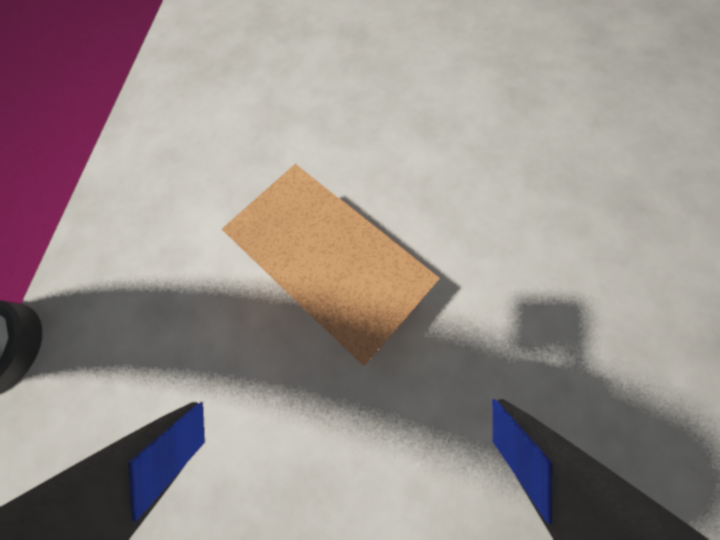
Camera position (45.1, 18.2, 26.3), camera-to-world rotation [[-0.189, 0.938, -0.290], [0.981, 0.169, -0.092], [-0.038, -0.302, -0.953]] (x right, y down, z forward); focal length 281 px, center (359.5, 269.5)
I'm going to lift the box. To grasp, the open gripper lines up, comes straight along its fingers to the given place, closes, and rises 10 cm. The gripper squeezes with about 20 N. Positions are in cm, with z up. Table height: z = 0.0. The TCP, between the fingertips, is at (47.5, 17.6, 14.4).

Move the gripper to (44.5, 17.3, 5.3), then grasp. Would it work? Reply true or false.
false
